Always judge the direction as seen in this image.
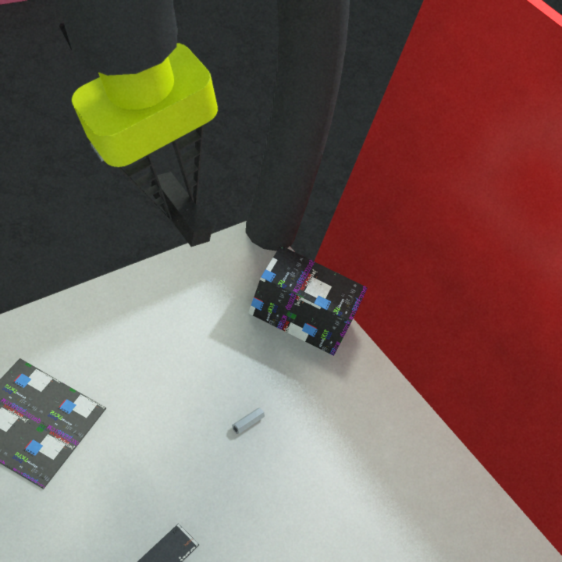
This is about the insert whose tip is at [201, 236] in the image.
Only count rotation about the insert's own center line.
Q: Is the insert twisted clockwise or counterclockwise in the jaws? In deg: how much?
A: clockwise, 21°

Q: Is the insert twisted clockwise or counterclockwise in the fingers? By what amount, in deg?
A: clockwise, 21°
